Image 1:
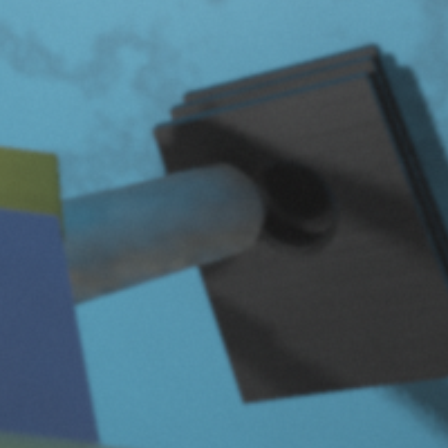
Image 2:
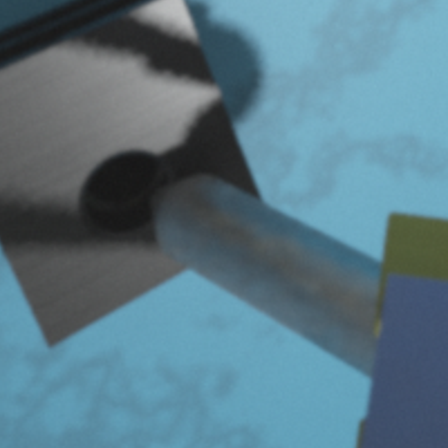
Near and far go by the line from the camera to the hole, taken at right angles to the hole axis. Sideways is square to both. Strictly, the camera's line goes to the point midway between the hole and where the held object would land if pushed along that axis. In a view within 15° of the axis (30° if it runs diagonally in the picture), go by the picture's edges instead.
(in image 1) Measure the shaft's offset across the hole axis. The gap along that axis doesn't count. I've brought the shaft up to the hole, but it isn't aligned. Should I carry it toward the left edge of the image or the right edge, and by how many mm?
The right edge, 6 mm

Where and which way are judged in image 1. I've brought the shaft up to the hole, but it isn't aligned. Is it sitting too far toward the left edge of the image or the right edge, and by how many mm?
The left edge, 6 mm

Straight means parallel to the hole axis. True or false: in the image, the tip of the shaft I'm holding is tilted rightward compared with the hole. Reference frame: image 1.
True

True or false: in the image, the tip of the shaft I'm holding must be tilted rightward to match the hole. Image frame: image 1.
False
